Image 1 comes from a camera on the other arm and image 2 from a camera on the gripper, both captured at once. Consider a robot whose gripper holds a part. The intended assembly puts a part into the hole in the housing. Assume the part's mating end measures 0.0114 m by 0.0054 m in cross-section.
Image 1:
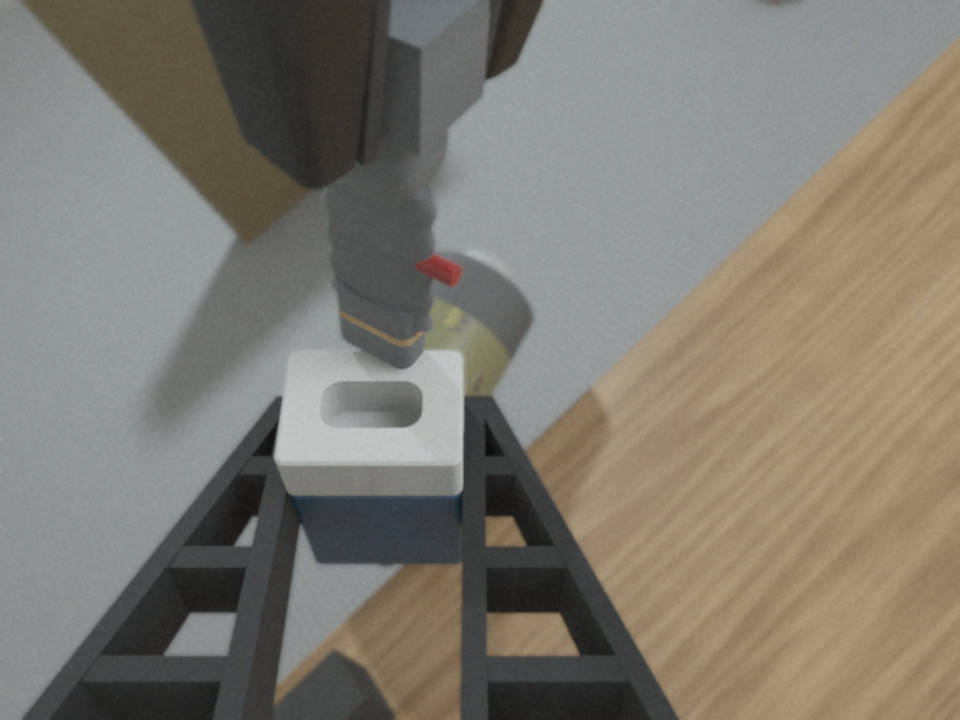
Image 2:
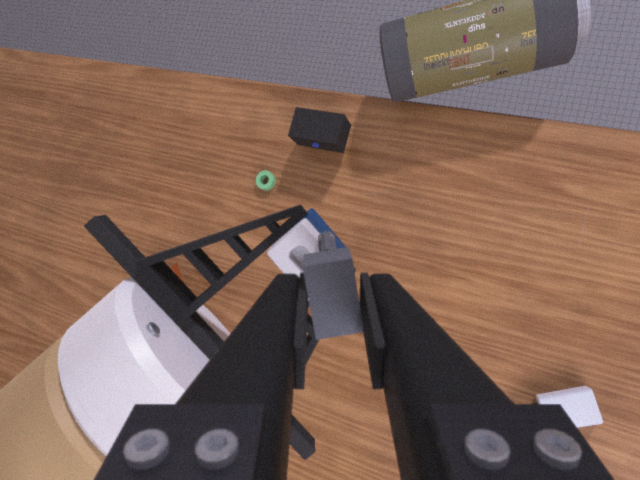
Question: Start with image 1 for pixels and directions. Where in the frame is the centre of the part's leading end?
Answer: (382, 342)
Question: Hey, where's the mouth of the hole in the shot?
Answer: (371, 404)
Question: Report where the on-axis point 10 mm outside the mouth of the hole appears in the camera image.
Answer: (363, 359)
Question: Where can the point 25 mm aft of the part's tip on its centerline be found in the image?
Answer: (377, 198)
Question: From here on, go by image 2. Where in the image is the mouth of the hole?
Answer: (305, 262)
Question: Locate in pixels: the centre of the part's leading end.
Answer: (328, 248)
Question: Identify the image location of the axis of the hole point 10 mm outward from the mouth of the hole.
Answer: (302, 271)
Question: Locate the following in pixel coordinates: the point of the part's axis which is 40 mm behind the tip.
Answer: (332, 286)
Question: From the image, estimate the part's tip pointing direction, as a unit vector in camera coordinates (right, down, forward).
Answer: [-0.01, -0.24, 0.97]
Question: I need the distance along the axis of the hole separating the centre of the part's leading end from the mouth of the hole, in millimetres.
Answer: 0.4 mm
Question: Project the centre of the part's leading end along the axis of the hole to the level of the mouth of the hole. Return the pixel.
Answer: (328, 247)
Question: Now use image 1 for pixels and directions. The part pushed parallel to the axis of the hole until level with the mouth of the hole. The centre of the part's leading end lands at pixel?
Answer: (382, 344)
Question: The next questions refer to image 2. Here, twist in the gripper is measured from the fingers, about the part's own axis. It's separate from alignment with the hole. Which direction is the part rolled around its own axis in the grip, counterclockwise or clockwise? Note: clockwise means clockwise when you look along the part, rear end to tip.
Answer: Counterclockwise
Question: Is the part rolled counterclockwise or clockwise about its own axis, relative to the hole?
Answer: Clockwise
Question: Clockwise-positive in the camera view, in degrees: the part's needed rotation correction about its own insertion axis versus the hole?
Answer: -31.0°
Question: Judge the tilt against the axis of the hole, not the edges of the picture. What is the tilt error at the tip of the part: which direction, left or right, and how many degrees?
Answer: Left, 5.0°
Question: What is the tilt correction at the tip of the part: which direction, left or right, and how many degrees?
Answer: Right, 5.0°
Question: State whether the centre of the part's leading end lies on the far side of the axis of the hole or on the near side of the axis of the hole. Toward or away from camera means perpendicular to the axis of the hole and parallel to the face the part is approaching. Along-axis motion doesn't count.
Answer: Near side
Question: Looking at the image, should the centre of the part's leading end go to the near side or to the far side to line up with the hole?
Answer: Far side
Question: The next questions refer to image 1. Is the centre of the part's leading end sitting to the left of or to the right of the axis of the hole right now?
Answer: Right
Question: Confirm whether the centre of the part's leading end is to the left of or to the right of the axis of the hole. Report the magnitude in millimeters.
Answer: Right, 2.7 mm
